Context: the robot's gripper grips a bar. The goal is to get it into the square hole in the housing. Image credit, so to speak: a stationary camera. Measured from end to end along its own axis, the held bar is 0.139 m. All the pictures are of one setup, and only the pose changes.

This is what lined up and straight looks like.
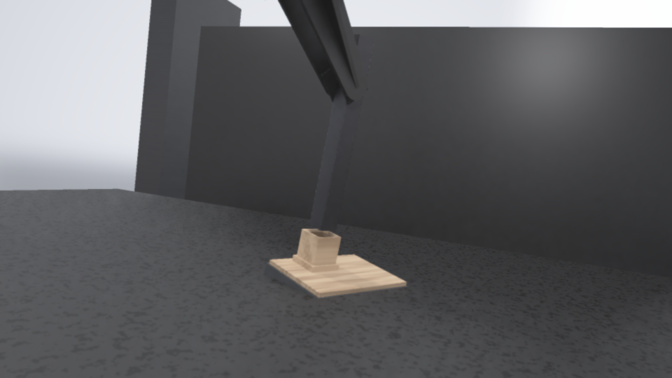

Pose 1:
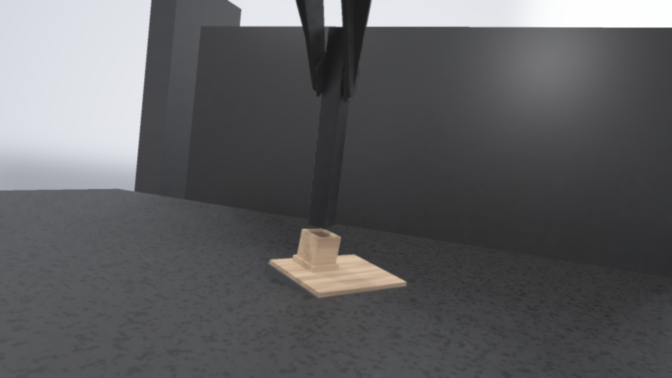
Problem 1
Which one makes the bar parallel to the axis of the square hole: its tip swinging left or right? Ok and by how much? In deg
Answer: left, 4°
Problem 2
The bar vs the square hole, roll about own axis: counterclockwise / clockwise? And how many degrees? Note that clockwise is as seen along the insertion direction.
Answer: counterclockwise, 20°
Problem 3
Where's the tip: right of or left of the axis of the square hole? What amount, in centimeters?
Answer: left, 0.1 cm
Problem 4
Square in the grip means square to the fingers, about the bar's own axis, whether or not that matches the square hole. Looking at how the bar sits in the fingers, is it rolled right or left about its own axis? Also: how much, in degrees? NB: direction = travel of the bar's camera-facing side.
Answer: left, 14°
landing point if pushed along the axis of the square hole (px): [319, 232]

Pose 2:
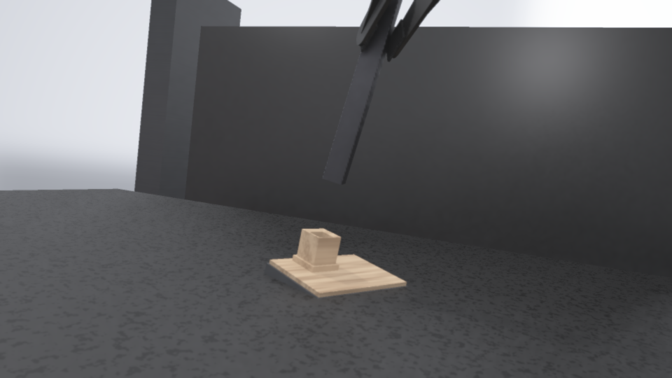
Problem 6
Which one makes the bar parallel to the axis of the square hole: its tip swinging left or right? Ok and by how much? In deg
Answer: right, 6°
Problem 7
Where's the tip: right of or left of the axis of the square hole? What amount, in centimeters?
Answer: right, 0.1 cm
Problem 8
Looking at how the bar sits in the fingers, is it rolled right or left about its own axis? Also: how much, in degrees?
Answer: left, 30°
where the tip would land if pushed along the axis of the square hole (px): [323, 233]

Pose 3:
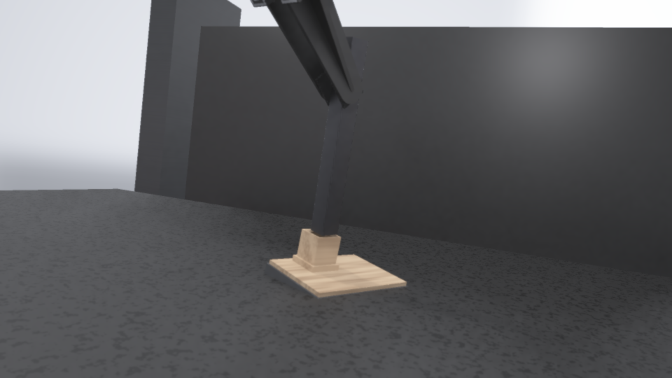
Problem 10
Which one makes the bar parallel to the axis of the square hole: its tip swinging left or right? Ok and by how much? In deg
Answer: left, 2°
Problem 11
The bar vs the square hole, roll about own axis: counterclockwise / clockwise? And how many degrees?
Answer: 0°
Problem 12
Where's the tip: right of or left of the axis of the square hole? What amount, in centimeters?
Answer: right, 0.2 cm
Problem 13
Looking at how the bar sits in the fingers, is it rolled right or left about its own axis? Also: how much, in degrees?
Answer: 0°
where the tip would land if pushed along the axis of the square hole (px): [323, 233]

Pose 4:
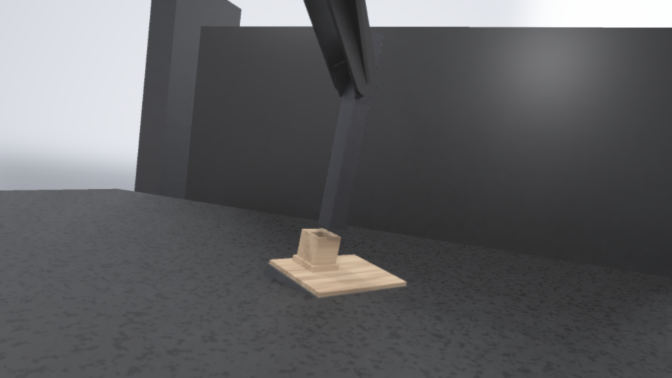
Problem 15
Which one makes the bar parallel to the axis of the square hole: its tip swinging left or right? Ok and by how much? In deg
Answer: 0°
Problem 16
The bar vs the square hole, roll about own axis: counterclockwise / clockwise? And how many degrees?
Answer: clockwise, 5°
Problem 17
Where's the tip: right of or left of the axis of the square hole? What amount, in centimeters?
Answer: right, 0.6 cm
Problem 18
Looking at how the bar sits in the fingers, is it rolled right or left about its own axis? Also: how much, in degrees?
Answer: left, 5°
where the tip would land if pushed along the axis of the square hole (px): [329, 237]

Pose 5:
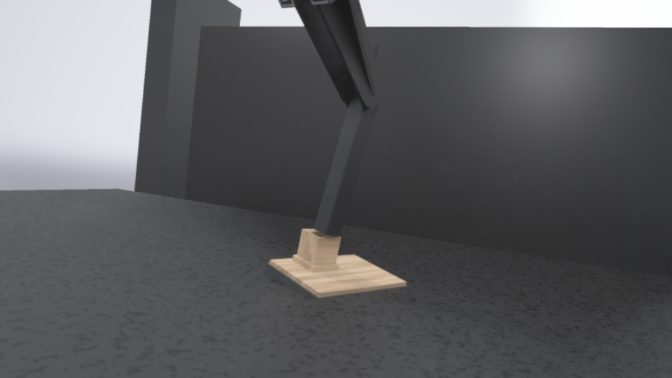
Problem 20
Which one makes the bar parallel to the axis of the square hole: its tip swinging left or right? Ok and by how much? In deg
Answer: right, 5°
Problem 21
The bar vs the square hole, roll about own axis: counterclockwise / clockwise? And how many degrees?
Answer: 0°
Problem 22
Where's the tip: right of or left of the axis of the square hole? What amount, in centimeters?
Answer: right, 0.4 cm
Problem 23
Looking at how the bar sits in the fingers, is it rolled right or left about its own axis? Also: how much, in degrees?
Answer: 0°
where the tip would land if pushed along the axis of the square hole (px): [326, 235]

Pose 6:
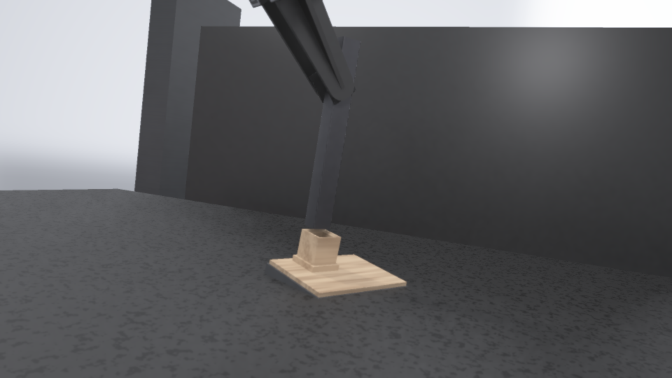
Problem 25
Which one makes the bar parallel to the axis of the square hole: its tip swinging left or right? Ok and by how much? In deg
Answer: left, 2°
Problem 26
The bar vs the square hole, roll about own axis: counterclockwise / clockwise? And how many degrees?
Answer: clockwise, 9°
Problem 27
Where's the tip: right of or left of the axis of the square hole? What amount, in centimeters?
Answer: left, 0.4 cm
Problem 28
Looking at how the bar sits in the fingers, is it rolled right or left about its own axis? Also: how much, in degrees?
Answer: right, 1°
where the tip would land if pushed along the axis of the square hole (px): [316, 230]

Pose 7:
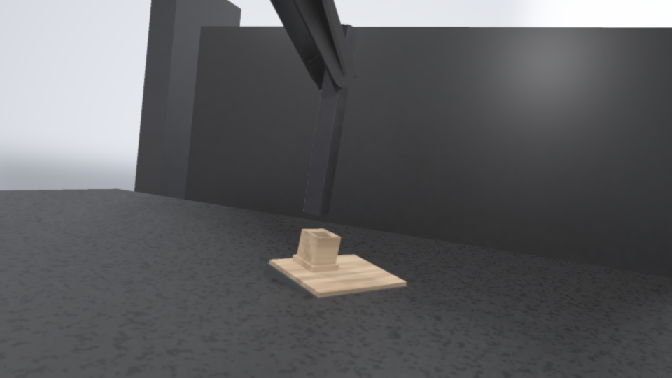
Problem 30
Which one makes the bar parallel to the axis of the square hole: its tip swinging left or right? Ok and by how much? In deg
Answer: left, 2°
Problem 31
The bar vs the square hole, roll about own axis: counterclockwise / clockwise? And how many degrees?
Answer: counterclockwise, 20°
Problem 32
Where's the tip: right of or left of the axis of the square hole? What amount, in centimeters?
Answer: left, 0.7 cm
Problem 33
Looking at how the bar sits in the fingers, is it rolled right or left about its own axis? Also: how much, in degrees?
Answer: right, 20°
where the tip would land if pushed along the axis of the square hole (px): [312, 227]
